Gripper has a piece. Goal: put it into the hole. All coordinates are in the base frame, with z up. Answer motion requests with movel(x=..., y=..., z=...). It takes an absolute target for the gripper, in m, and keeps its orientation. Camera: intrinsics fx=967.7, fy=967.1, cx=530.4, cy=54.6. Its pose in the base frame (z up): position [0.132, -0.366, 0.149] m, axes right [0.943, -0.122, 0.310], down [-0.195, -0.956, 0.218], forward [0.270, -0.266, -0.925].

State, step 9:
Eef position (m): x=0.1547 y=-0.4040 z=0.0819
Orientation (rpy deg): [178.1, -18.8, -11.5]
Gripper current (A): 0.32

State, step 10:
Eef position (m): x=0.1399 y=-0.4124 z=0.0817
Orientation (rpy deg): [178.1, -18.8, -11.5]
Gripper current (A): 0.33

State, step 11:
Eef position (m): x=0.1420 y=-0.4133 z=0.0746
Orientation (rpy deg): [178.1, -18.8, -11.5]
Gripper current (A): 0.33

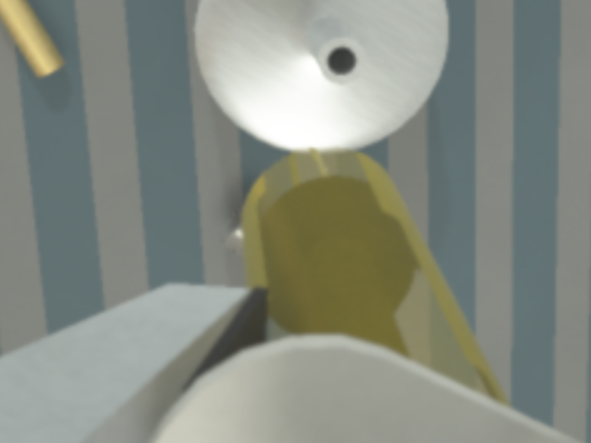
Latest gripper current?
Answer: 0.33 A
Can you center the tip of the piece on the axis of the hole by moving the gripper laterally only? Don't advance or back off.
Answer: movel(x=0.1543, y=-0.4124, z=0.0746)
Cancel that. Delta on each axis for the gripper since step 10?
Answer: x=0.0021 y=-0.0009 z=-0.0071
